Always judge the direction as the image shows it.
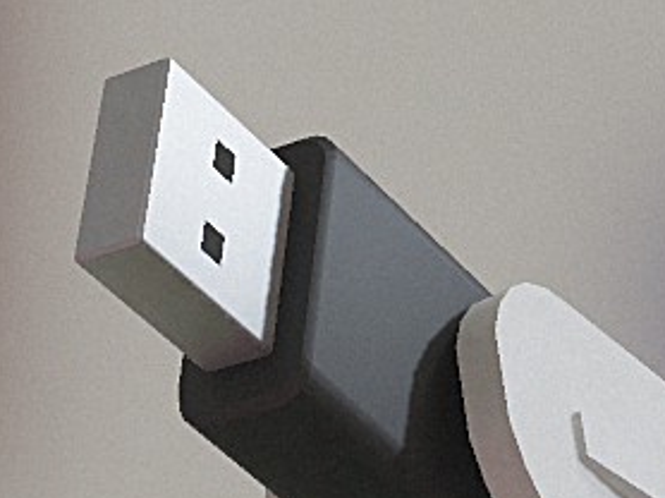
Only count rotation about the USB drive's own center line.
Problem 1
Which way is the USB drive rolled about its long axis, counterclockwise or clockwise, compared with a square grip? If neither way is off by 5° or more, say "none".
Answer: Clockwise

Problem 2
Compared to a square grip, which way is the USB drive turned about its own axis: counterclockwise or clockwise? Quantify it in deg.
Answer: Clockwise, 10°
